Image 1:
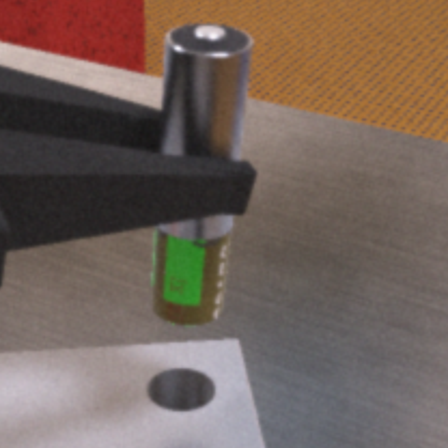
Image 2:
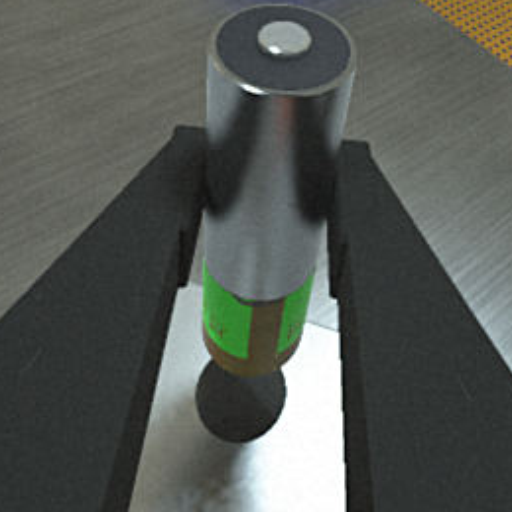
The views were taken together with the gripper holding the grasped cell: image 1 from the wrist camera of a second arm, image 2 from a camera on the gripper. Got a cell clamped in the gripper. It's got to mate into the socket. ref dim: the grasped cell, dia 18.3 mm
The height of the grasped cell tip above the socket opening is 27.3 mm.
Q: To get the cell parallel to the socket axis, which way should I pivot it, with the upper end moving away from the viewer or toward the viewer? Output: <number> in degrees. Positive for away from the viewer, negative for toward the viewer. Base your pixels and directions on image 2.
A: -3

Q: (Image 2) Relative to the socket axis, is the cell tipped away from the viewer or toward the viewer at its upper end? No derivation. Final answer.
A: Away

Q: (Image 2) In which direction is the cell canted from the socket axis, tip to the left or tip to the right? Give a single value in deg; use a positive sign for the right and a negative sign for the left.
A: 0
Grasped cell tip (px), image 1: [186, 306]
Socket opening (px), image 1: [181, 389]
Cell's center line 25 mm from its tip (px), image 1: [194, 216]
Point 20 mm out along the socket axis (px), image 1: [182, 329]
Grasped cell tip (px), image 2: [253, 326]
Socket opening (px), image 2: [241, 391]
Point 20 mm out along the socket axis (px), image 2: [246, 347]
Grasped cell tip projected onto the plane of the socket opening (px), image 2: [246, 388]
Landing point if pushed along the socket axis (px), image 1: [184, 390]
